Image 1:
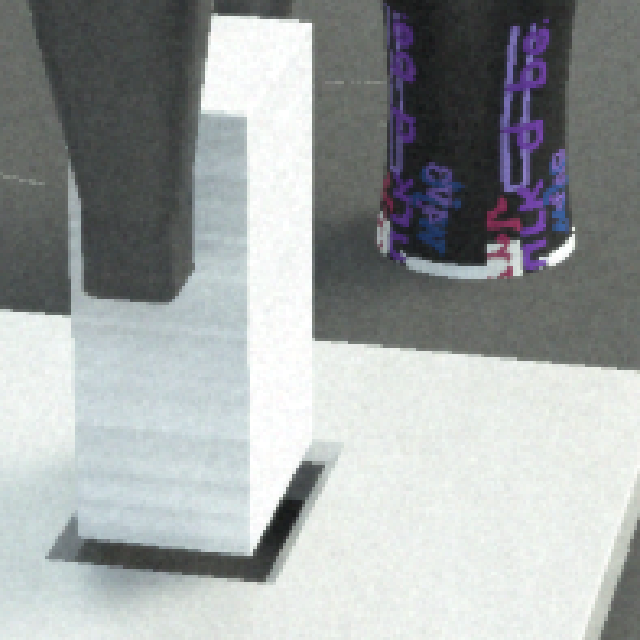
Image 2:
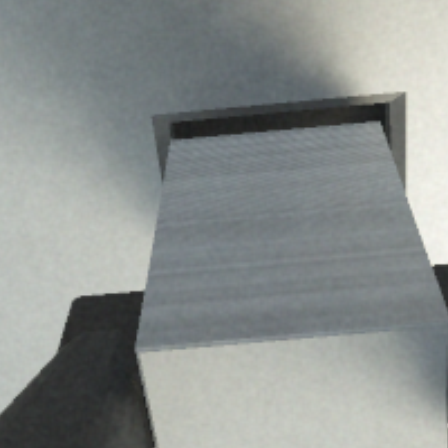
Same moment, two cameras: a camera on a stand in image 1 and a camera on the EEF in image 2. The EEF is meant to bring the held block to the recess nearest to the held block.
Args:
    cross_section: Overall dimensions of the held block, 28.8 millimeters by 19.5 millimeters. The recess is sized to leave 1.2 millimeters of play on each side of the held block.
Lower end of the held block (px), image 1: x=198, y=488
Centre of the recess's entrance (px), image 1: x=200, y=498
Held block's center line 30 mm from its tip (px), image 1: x=195, y=244
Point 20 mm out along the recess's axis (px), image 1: x=198, y=337
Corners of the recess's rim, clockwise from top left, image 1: x=145, y=429, x=326, y=448, x=260, y=573, x=67, y=552
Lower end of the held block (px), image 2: x=280, y=195
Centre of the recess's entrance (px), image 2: x=285, y=190
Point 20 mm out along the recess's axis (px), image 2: x=293, y=255
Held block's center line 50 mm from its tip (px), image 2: x=299, y=409
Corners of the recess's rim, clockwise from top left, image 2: x=167, y=127, x=392, y=106, x=393, y=247, x=189, y=266
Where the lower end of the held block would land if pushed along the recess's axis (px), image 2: x=280, y=190
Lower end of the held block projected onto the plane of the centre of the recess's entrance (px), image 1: x=198, y=502

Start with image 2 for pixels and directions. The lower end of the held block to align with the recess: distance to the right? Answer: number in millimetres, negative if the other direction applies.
0.8

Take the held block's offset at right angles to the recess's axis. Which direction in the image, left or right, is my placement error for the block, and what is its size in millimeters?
Left, 0.8 mm

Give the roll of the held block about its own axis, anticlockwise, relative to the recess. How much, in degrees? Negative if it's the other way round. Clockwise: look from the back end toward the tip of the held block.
0

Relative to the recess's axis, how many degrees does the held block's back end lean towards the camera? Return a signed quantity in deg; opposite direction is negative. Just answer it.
0
